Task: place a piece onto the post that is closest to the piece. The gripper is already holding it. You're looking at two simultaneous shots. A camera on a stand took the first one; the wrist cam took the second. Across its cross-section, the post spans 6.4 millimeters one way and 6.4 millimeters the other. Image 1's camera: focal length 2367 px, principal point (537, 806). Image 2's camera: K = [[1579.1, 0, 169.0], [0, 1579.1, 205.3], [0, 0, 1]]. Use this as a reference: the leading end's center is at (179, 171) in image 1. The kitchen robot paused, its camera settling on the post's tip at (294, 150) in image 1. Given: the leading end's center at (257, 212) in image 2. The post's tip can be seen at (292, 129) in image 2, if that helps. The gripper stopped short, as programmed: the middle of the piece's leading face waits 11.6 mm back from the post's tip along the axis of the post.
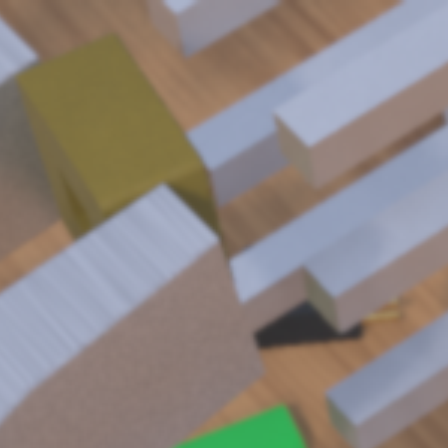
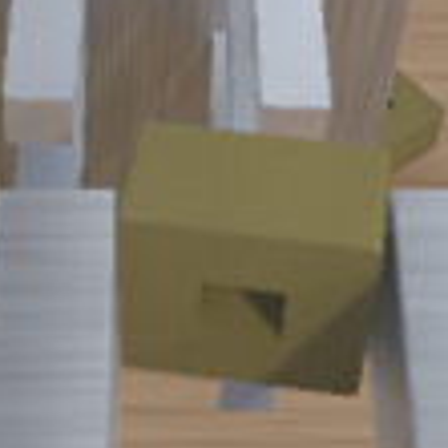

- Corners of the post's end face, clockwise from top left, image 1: (272, 110), (309, 146), (316, 189), (280, 153)
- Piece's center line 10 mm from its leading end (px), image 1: (90, 211)
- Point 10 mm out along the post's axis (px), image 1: (216, 198)
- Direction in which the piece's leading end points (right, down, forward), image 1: [0.87, -0.45, 0.20]
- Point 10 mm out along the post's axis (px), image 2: (298, 211)
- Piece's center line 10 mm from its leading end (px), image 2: (244, 302)
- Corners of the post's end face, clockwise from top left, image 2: (262, 105), (330, 107), (321, 152), (255, 150)
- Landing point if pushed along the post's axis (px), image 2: (253, 115)
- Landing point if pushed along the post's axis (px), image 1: (270, 116)

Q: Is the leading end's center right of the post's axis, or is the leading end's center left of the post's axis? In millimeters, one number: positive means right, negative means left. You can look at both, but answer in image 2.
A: -3.6

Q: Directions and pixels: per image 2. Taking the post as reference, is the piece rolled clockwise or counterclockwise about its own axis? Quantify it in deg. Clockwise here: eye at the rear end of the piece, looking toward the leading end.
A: 3 degrees counterclockwise

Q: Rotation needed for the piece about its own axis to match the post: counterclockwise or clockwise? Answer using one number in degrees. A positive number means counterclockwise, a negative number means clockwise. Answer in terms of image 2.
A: -3

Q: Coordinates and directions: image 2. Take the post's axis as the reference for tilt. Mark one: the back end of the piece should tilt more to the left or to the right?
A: right

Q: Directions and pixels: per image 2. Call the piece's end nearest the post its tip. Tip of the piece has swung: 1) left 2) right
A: 2

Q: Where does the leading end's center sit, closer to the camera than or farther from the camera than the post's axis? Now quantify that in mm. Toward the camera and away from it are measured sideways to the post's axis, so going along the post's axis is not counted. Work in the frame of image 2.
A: 2.3 mm closer

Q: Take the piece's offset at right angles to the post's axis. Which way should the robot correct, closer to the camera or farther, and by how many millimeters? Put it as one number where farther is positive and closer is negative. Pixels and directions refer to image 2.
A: +2.3 mm

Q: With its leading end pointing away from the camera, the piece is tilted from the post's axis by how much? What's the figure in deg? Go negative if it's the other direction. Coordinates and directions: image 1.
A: -6

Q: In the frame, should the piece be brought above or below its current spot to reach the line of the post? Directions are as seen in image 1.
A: Below

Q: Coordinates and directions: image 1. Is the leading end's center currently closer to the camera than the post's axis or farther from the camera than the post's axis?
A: Farther

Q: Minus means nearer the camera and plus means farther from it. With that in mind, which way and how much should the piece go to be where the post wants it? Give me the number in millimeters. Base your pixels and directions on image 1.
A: -1.2 mm
